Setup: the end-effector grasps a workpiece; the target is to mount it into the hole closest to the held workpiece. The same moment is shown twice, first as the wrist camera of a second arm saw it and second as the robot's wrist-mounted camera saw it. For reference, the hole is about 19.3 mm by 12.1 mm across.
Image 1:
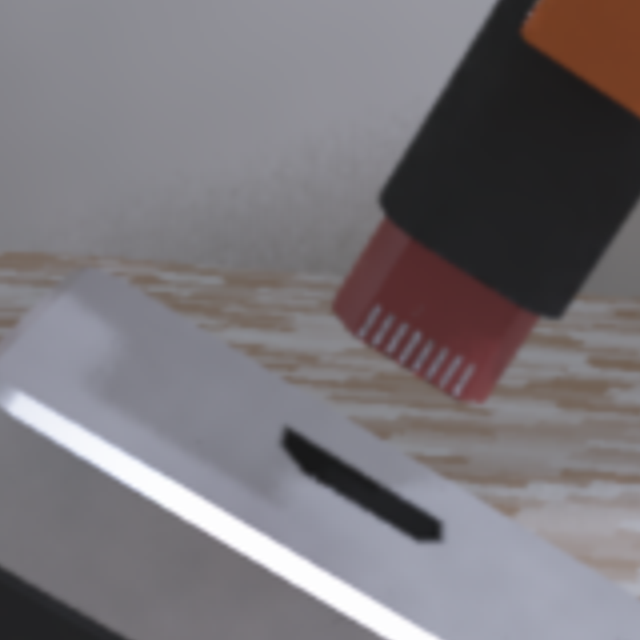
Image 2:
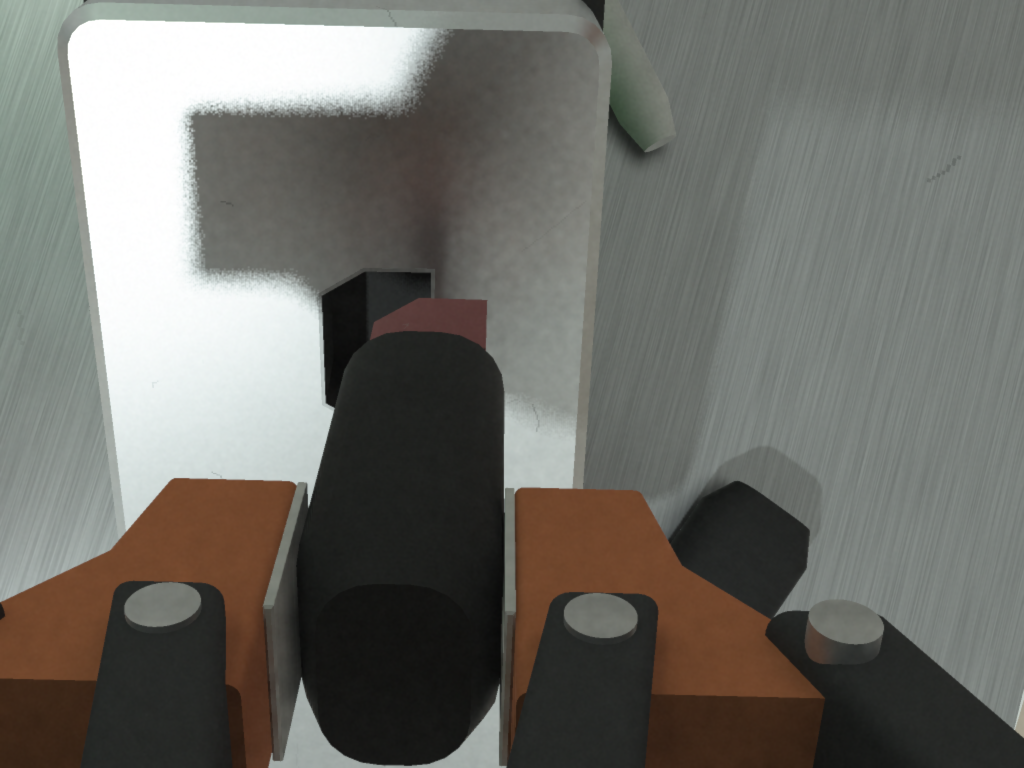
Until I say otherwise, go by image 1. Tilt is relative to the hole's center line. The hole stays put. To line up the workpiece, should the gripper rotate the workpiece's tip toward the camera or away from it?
Rotate the tip 2° toward the camera.
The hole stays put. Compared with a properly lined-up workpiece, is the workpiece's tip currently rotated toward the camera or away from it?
The tip is rotated 2° away from the camera.
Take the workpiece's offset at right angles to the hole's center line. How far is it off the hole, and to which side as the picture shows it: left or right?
4 mm to the left
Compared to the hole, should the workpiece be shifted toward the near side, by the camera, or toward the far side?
Toward the near side, 6 mm.
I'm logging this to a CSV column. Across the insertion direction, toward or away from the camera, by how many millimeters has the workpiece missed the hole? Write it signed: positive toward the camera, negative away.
-6
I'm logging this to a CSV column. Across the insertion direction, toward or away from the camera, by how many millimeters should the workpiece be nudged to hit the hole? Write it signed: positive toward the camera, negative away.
6
